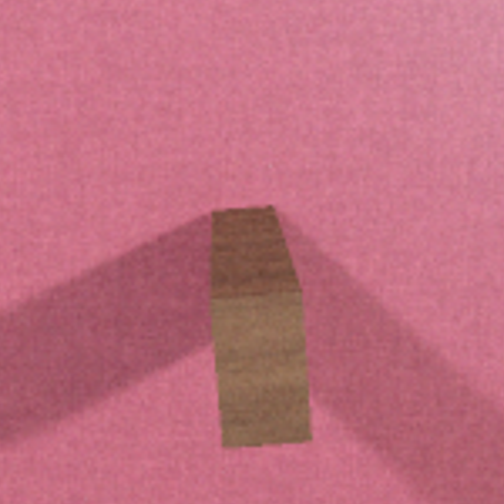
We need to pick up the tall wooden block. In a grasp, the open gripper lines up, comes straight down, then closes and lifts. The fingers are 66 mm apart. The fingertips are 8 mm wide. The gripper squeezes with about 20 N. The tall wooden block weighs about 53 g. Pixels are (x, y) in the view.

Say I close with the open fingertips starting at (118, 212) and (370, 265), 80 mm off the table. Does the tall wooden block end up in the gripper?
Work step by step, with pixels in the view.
Way in: clear.
The fingers overlap it by 49 mm from their tips.
They only catch its edge, so the first finger pushes it aside.
Answer: No
